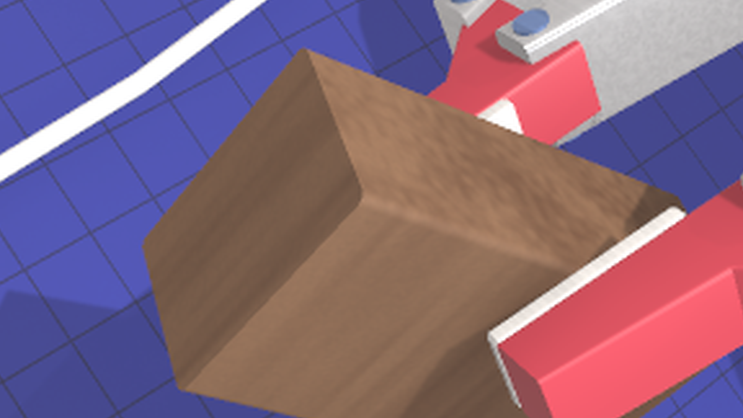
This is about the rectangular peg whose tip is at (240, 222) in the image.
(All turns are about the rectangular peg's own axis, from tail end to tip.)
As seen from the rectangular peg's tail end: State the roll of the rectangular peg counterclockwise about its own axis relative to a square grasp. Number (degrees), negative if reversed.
21
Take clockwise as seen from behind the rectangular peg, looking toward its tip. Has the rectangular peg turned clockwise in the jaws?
No
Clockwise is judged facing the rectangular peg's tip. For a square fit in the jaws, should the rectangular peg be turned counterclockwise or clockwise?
Counterclockwise
